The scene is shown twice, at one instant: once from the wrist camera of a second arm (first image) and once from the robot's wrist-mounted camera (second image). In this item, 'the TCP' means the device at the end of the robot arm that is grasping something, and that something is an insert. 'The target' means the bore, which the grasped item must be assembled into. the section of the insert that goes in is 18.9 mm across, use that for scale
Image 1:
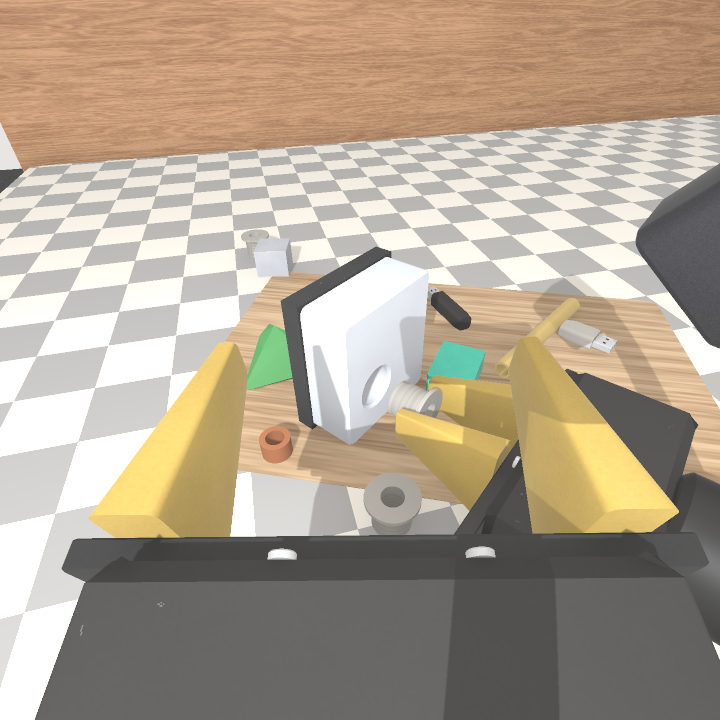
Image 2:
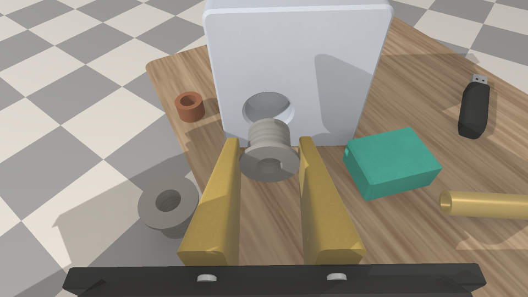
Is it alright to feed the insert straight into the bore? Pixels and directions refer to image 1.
Yes. It's lined up and straight, so push it straight in.
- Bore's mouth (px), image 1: (376, 386)
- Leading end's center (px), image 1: (398, 397)
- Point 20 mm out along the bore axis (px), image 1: (408, 403)
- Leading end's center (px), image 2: (268, 132)
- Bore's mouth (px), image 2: (268, 112)
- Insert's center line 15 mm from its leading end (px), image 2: (269, 159)
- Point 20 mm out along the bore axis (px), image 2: (268, 143)
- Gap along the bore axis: 13.7 mm
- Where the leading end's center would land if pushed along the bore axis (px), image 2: (268, 111)
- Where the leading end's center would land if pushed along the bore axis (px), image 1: (377, 386)
